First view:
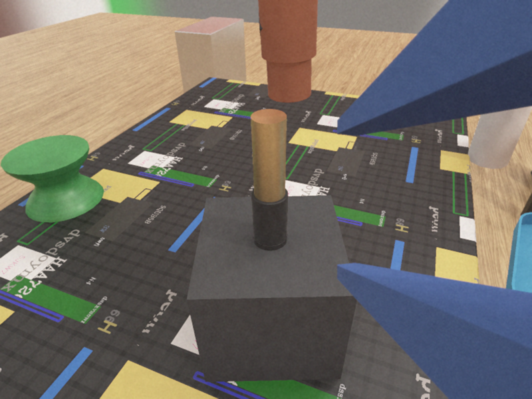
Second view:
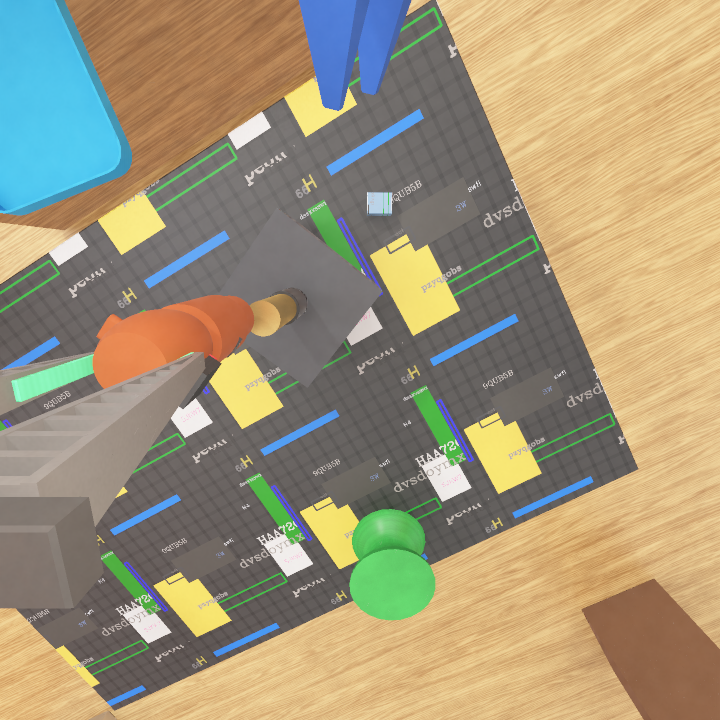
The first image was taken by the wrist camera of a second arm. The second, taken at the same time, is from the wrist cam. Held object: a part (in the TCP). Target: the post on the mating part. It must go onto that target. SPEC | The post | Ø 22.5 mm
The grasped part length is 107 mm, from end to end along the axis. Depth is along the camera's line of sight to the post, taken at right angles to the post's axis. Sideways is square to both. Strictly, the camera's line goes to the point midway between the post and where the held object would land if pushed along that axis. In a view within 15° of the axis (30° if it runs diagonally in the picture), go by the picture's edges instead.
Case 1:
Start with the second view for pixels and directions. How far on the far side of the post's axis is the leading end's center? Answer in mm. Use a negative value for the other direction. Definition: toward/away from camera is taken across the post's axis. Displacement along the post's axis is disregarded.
13
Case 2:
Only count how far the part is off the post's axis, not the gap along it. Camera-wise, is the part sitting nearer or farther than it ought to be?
farther
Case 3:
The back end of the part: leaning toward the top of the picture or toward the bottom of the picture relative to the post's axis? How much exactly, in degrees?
2° down
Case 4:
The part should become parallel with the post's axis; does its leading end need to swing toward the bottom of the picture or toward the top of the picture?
down
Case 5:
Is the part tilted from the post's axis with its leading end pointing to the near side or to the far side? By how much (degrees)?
2° to the far side
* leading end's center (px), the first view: (289, 94)
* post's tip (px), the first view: (268, 116)
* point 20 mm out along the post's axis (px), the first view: (268, 84)
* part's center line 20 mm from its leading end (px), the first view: (288, 61)
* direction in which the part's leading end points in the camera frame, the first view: [0.06, 0.79, 0.61]
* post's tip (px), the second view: (262, 318)
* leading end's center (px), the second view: (231, 318)
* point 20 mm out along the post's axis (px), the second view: (253, 323)
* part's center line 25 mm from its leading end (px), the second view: (217, 325)
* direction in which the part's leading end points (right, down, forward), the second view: [-0.04, -0.25, 0.97]
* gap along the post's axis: 11 mm
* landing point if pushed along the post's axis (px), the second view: (237, 315)
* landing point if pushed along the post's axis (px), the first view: (289, 110)
